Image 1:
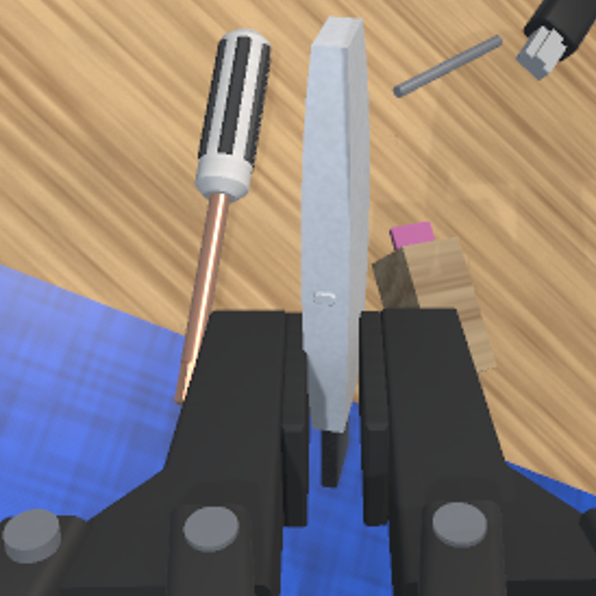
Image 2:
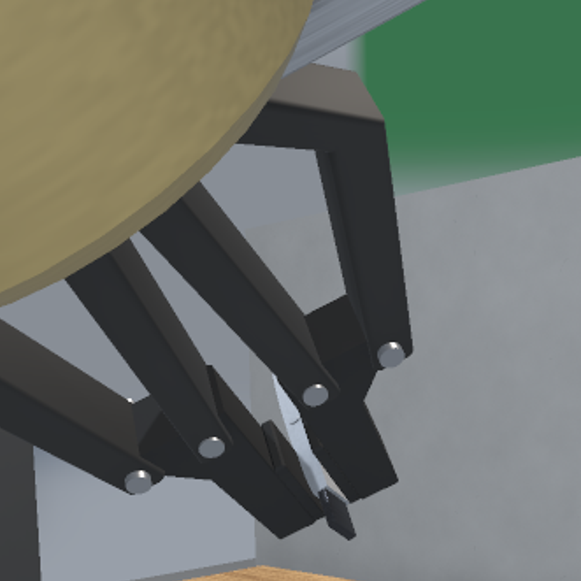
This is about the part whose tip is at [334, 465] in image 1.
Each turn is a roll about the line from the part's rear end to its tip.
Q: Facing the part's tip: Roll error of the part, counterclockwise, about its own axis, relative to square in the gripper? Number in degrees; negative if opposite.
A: +11
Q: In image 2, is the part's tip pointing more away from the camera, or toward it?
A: Toward
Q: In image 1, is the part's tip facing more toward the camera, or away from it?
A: Away
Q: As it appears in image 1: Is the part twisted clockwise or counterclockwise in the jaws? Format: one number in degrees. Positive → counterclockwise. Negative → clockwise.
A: -11
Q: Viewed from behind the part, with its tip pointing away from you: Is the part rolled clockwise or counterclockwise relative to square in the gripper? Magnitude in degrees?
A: Clockwise, 11°
